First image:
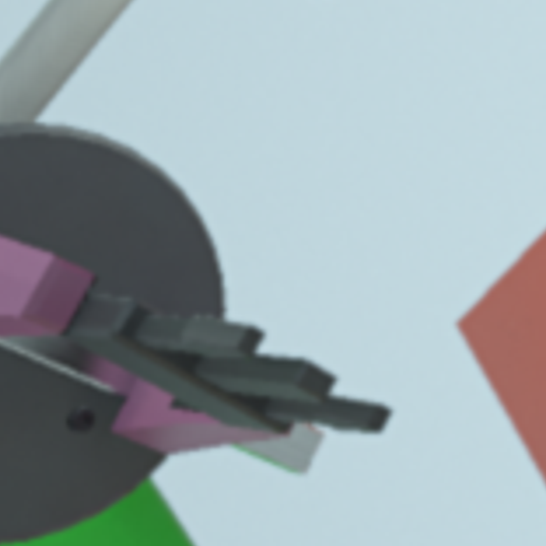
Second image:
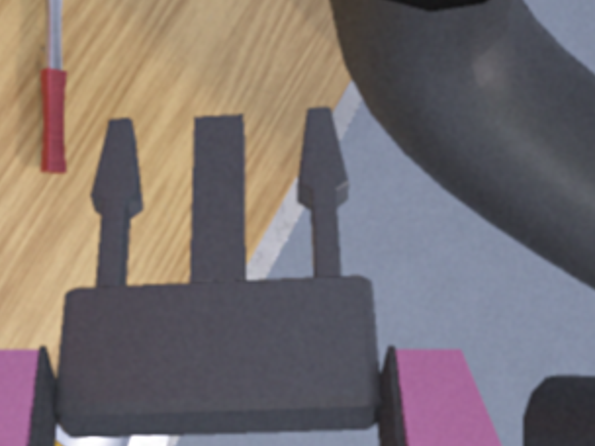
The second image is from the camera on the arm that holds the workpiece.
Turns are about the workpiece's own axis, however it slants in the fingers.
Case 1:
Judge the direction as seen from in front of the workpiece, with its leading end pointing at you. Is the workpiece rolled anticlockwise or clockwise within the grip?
clockwise
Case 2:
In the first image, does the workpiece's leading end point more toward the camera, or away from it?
toward
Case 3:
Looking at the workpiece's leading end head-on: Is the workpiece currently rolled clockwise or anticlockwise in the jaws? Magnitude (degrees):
clockwise, 4.6°
